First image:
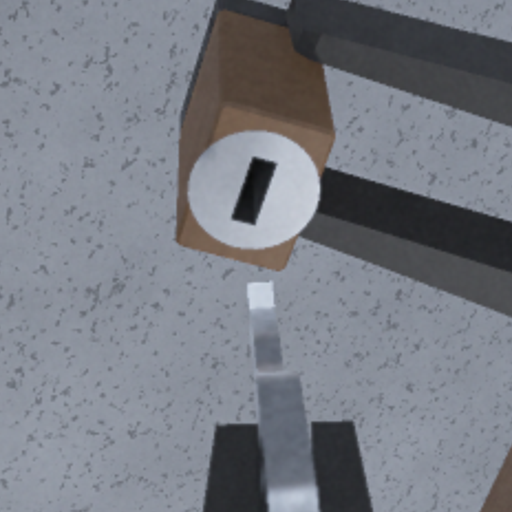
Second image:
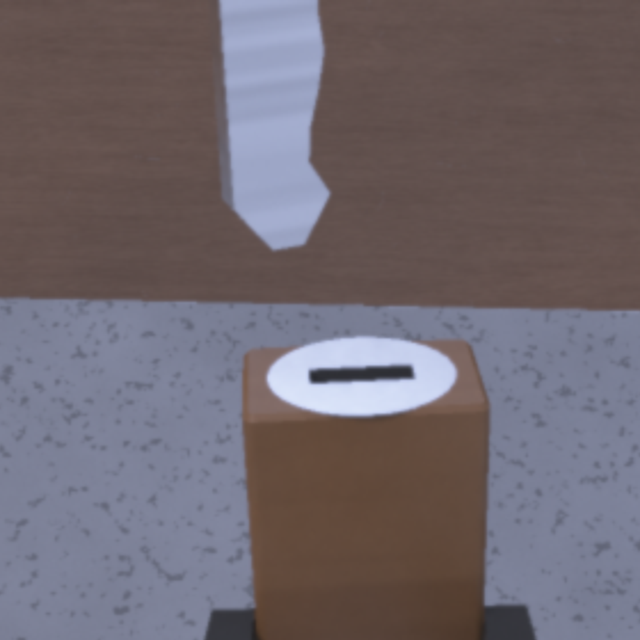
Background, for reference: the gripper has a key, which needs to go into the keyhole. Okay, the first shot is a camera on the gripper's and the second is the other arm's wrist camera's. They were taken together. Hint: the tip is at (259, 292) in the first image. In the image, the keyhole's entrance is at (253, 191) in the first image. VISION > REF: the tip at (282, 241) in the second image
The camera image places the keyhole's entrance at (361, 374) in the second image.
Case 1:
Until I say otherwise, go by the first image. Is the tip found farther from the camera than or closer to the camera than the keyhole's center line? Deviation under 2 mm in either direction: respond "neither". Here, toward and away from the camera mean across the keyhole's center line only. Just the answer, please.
Farther
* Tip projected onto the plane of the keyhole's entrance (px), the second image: (289, 389)
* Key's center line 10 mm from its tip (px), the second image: (274, 81)
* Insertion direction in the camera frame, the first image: [0.01, -0.57, 0.82]
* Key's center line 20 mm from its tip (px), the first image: (274, 422)
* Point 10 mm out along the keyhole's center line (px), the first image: (256, 241)
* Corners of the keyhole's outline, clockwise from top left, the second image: (308, 369), (412, 364), (415, 379), (309, 384)
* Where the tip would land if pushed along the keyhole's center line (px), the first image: (255, 238)
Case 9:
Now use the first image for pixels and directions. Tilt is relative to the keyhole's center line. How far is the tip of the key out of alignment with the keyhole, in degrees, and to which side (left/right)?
2 degrees, left
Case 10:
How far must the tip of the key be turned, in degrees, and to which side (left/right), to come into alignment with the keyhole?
2 degrees, right
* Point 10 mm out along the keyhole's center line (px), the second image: (358, 232)
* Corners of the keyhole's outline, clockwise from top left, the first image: (252, 155), (277, 162), (254, 225), (230, 219)
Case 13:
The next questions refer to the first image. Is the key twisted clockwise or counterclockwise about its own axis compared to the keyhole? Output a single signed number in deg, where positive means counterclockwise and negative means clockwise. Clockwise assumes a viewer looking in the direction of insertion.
20
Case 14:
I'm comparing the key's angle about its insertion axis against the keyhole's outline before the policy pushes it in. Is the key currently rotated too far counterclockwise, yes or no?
Yes.
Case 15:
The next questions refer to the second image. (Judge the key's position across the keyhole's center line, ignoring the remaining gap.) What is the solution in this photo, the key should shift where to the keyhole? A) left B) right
B
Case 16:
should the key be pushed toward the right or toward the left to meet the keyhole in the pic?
toward the right
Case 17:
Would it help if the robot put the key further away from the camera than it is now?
Yes
